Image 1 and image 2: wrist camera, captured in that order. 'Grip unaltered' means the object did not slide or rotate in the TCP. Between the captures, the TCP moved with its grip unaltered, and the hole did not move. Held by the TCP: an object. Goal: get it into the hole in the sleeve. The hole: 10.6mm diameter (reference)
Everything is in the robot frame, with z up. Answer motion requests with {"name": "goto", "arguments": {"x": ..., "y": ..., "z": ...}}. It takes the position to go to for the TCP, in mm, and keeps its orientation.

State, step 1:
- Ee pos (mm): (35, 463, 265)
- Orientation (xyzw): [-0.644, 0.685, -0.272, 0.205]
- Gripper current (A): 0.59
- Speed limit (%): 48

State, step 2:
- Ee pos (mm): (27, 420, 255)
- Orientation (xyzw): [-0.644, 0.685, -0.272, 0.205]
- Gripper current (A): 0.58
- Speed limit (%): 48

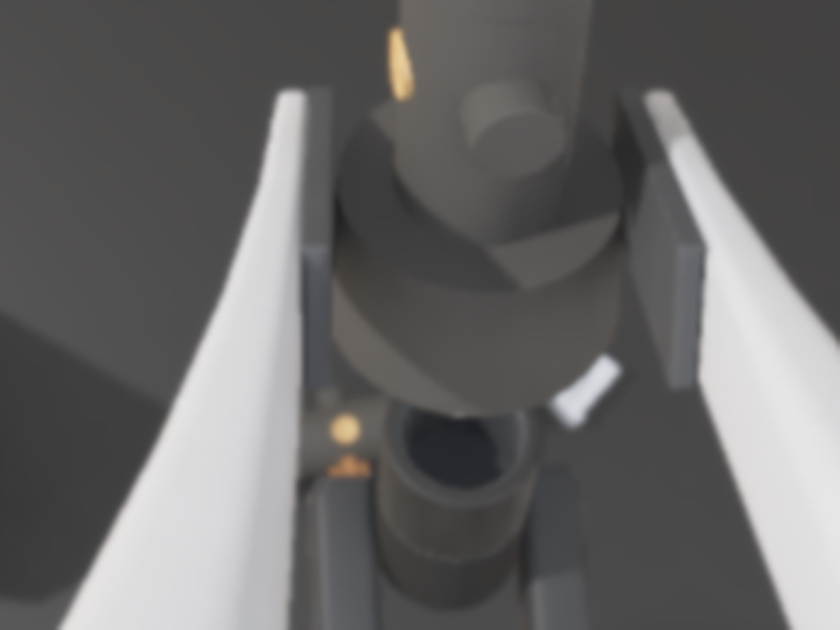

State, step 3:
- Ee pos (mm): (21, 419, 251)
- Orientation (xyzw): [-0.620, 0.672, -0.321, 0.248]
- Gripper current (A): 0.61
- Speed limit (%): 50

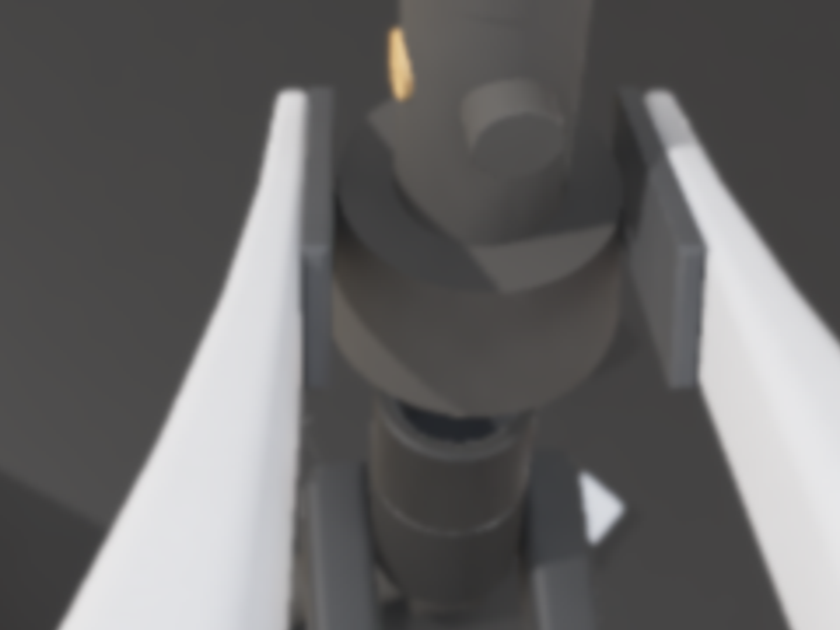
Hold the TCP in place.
{"name": "goto", "arguments": {"x": 21, "y": 419, "z": 251}}
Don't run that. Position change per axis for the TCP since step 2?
(-6, -1, -4)
